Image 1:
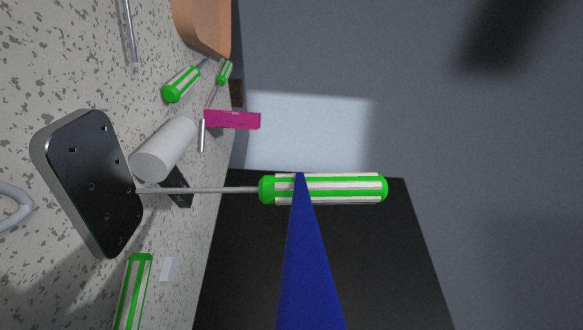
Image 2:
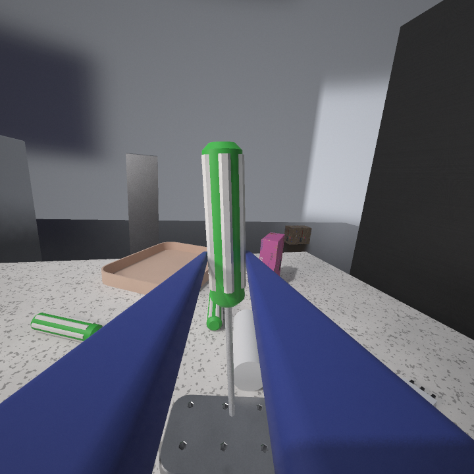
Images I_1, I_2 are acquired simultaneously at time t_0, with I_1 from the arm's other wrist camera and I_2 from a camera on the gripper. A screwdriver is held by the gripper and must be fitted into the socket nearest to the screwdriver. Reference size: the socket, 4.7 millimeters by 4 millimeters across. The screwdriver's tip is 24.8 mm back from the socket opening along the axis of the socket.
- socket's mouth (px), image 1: [91, 186]
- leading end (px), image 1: [136, 191]
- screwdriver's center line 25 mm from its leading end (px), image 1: [176, 190]
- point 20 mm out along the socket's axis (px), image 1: [125, 188]
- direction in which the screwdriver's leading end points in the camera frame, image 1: [-1.00, 0.01, 0.01]
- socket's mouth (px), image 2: [223, 446]
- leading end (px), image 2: [232, 413]
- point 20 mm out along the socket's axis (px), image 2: [225, 422]
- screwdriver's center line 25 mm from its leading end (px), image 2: [230, 381]
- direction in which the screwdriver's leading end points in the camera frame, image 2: [0.02, 0.97, 0.26]
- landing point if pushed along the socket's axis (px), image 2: [229, 444]
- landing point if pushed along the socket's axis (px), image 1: [95, 189]
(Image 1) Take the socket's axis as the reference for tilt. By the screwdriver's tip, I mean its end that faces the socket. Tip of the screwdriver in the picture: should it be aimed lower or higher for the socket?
higher
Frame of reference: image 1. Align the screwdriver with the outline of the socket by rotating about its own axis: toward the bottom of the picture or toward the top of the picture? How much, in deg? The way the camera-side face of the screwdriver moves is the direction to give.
Hard to tell from this view: somewhere between 26° up and 10° down. A closer look or another angle would help.
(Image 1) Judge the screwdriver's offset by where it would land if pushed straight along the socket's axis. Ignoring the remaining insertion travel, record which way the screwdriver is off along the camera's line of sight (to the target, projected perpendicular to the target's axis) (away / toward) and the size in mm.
Away, 4 mm
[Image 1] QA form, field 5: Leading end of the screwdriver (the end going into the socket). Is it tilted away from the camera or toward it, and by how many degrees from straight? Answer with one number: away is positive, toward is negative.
4°
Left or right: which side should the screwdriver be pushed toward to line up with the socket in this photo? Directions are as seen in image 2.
left
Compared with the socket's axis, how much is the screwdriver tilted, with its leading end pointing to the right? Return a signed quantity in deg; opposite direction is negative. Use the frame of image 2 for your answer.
+5
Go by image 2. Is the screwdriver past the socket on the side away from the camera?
Yes
